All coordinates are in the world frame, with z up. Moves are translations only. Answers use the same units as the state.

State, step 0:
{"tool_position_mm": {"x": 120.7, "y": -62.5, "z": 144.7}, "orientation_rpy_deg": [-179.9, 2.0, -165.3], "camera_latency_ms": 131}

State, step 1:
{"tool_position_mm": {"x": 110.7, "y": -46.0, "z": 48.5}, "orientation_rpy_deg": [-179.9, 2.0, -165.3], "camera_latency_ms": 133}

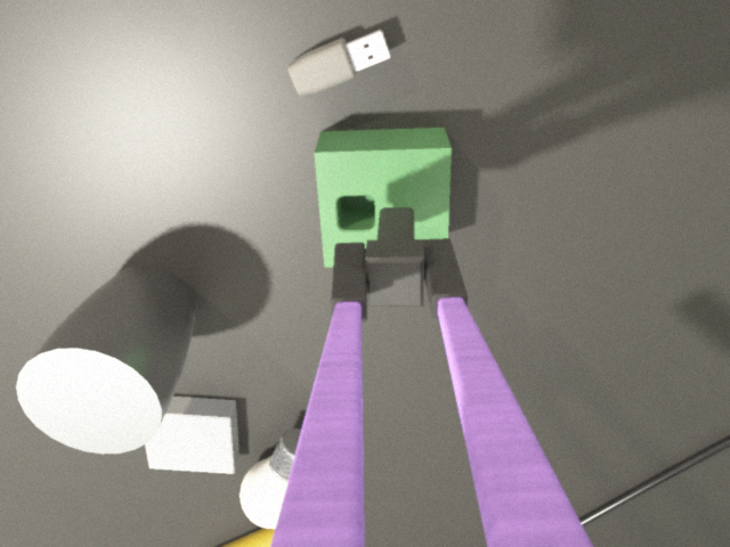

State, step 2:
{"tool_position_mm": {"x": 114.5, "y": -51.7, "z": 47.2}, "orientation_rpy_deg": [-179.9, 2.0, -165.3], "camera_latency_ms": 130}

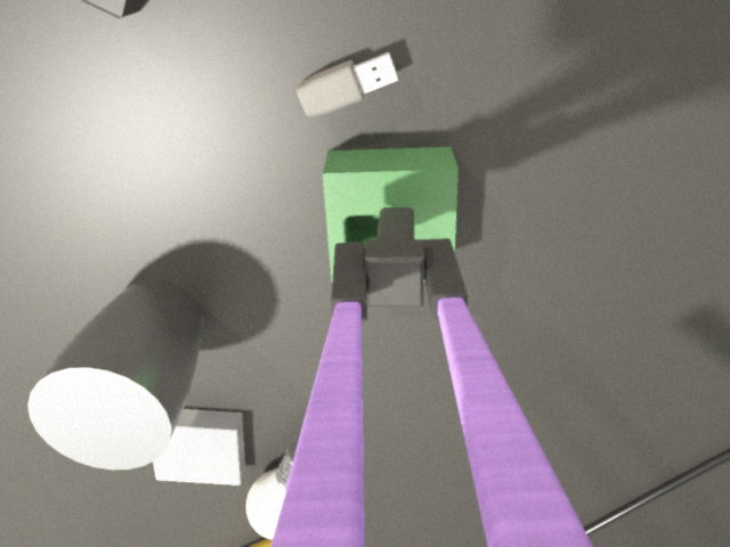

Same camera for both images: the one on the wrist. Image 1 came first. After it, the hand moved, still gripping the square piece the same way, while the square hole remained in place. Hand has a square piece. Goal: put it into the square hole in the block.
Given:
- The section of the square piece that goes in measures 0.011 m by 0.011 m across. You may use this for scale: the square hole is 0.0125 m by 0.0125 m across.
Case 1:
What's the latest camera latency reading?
130 ms

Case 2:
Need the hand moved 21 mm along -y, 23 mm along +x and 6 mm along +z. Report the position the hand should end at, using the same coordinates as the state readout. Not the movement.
{"x": 137.5, "y": -72.7, "z": 53.2}

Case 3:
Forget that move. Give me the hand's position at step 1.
{"x": 110.7, "y": -46.0, "z": 48.5}
